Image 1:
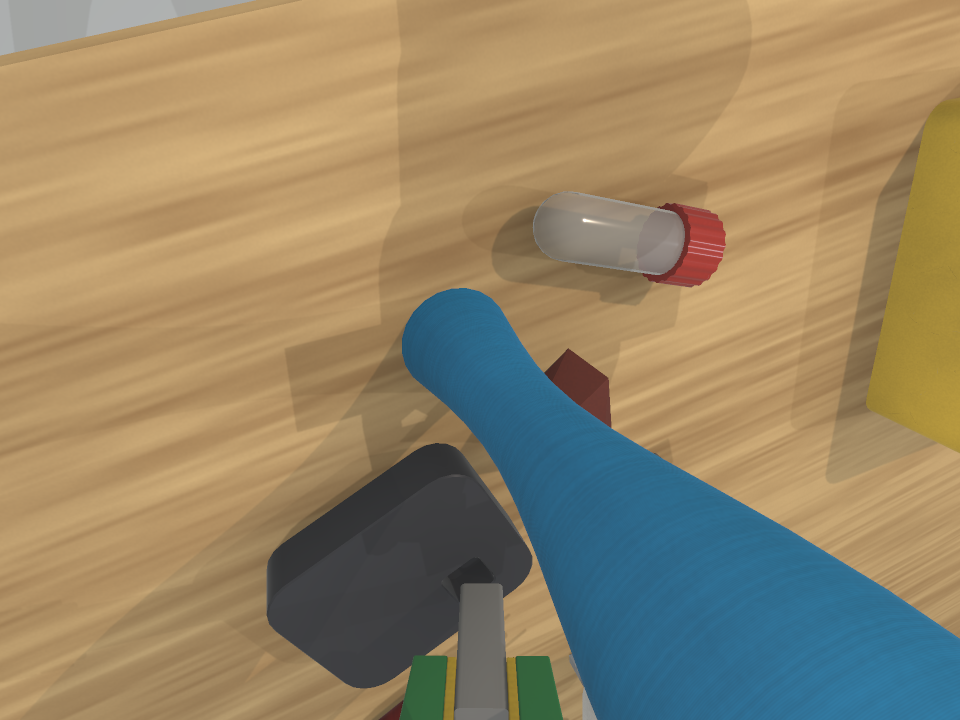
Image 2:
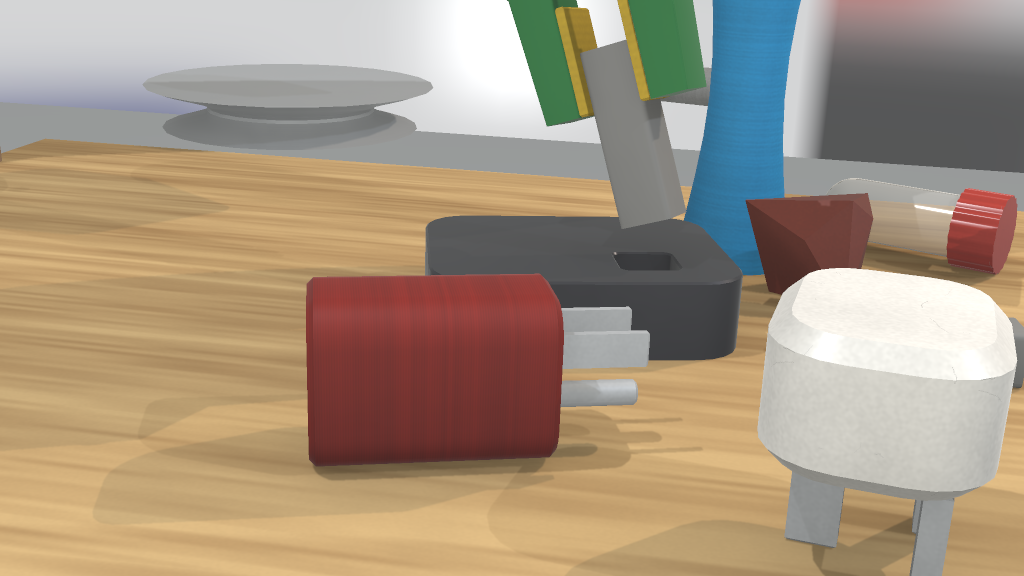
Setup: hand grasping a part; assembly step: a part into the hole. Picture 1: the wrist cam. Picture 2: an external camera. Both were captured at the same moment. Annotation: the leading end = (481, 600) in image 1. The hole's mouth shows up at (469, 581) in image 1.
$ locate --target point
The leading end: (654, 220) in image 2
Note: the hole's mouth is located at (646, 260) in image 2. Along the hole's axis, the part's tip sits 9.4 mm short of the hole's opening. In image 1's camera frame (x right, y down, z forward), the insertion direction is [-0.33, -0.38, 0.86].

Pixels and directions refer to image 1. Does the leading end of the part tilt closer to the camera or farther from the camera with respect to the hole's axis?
Farther
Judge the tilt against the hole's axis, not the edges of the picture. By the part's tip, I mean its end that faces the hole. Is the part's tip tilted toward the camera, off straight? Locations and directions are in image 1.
No.
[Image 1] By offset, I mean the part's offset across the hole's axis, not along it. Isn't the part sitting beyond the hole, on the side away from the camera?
No
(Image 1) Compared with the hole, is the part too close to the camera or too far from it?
Too close
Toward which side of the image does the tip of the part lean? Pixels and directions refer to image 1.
Right
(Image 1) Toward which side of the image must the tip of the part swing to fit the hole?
Left
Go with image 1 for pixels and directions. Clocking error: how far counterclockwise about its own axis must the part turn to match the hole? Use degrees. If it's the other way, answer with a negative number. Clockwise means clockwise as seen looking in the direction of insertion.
+31
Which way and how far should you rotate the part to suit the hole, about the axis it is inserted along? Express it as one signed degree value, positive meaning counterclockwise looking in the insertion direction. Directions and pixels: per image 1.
+31°
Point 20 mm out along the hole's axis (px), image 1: (491, 632)
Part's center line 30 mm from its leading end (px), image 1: (481, 690)
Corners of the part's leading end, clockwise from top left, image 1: (460, 583), (502, 583), (502, 617), (460, 617)
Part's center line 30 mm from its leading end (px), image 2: (623, 89)
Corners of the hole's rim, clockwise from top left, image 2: (611, 252), (669, 252), (682, 270), (622, 269)
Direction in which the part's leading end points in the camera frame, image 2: [0.24, 0.97, 0.09]
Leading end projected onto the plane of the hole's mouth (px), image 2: (651, 260)
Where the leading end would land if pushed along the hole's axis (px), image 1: (471, 577)
